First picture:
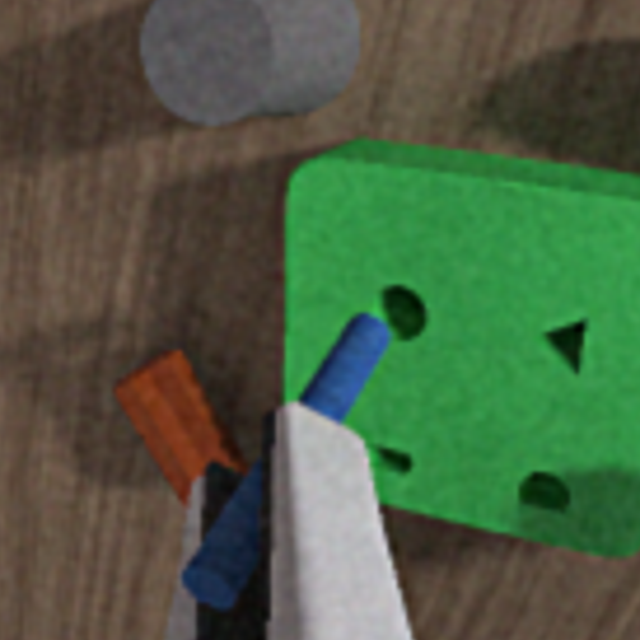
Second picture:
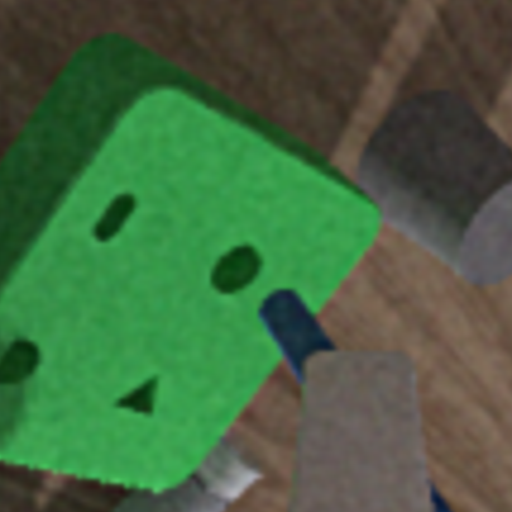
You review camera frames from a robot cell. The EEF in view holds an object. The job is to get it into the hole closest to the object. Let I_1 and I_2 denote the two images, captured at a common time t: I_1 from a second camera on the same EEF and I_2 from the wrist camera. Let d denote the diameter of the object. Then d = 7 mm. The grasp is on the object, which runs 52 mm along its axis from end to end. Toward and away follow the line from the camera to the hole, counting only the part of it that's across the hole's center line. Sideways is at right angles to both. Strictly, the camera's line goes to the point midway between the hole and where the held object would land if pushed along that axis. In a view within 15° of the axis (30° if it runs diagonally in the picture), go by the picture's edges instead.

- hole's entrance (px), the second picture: [237, 269]
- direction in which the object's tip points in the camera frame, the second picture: [-0.35, -0.48, 0.81]
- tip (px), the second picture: [280, 308]
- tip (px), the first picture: [368, 332]
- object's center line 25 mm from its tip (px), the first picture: [301, 440]
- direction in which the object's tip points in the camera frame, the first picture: [0.45, -0.58, 0.68]
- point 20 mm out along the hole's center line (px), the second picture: [305, 345]
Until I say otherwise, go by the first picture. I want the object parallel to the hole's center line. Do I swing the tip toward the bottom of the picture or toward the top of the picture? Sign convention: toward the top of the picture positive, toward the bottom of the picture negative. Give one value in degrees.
-15.6
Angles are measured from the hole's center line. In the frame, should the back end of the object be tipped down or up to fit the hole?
up
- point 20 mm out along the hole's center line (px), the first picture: [351, 357]
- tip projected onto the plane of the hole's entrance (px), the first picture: [394, 308]
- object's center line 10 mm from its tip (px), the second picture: [303, 343]
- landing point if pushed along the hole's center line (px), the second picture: [243, 266]
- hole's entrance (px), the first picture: [399, 313]
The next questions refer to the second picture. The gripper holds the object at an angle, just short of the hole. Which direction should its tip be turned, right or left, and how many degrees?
Left, 5.2 degrees
